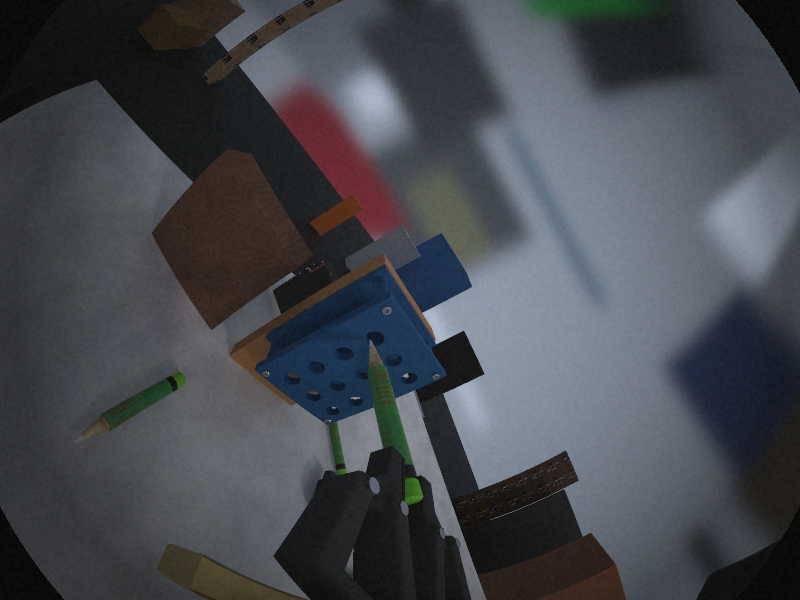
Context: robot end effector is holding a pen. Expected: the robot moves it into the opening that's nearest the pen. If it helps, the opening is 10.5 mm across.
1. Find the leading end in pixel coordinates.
(370, 340)

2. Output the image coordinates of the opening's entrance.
(374, 338)

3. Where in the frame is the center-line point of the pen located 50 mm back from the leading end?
(389, 420)

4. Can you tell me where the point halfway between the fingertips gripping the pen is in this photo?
(402, 470)

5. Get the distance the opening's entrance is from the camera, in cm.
15.1 cm

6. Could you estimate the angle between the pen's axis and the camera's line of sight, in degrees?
43.1 deg

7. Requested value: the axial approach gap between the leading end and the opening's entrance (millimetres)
1.5 mm

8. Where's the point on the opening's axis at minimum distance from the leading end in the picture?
(374, 340)

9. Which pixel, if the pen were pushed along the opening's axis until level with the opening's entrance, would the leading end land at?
(370, 338)

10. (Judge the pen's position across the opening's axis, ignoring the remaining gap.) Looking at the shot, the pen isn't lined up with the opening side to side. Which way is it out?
Left

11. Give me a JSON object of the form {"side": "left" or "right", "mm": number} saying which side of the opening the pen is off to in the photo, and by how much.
{"side": "left", "mm": 2.4}

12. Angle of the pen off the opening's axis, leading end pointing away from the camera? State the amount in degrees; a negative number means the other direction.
-1.4

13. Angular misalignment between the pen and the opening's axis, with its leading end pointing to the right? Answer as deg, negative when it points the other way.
-5.7

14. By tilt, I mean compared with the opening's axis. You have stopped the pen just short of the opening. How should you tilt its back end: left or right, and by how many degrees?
Left, 5.7°
